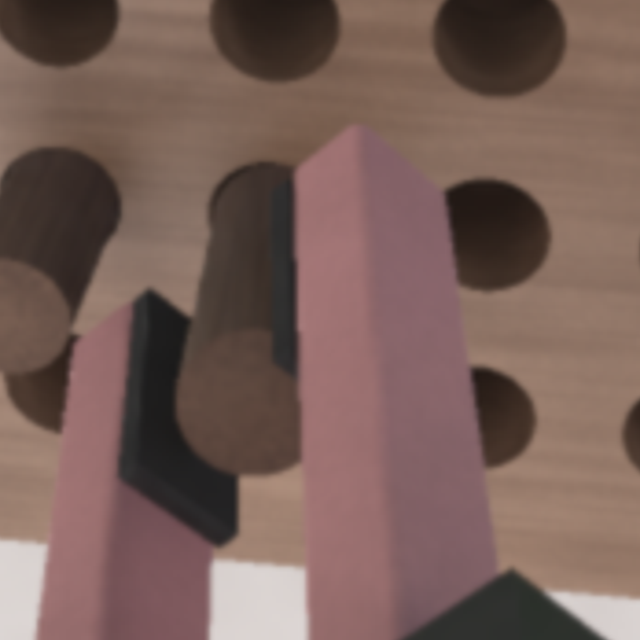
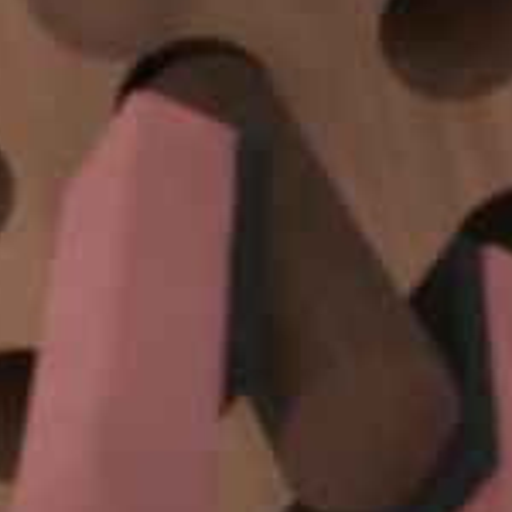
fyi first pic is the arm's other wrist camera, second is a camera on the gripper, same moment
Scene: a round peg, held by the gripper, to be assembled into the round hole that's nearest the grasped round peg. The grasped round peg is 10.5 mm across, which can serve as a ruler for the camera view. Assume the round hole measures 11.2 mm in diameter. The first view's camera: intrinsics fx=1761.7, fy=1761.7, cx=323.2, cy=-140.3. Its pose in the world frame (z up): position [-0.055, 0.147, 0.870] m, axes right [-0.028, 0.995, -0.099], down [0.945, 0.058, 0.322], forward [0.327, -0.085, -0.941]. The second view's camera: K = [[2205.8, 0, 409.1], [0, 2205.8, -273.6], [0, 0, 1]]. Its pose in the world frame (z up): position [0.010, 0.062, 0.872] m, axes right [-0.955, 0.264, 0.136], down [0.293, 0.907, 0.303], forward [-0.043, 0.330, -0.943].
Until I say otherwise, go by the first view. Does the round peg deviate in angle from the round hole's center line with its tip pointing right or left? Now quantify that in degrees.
left, 3°
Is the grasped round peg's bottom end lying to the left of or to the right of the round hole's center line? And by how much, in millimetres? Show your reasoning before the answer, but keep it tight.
Tip at (274, 221), round hole at (270, 219)
Gap along the axis ≈ 1.2 mm
Pushed straight in, it lands at (275, 214)
Its miss has a component of 4.0 px right
Scale that way ≈ 11.48 px/mm
Offset = 4.0 / 11.48 = 0.3 mm
Answer: right, 0.3 mm
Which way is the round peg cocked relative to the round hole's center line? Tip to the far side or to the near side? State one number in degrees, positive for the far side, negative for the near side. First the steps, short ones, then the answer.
Tip at (274, 221)
30 mm back along its center line: (257, 370)
If it were straight, that would be at (220, 441)
The difference has a component of 72.0 px to the near side
At about 11.95 px/mm, that's 72.0 / 11.95 = 6.0 mm
Its back end leans asin(6.0 / 30) = 12° that way, so its tip points to the far side
Answer: 12
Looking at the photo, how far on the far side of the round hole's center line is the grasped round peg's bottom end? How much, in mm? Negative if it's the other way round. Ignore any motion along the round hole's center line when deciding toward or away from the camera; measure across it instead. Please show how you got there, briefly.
The first view: tip at (274, 221), round hole at (270, 219)
The second view: tip at (206, 123), round hole at (196, 111)
Let g be the gap along the axis, d the offset away from the first view's camera, and s the offset to the right in the first view
s ≈ 0.4 mm
In the first view it looks 0.2 mm out along the axis: 0.52 g + 0.85 d = 0.2
In the second view it looks 0.6 mm across the axis (right is positive): -1.0 d + 0.02 s = 0.6
Solving: g = 1.4 mm, d = -0.6 mm
Answer: -0.6
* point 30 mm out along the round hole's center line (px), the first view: (216, 435)
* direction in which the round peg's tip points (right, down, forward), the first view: [0.01, -0.14, 0.99]
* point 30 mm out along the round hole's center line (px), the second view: (221, 364)
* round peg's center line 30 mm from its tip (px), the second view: (342, 378)
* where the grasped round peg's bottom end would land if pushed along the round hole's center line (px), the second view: (205, 114)
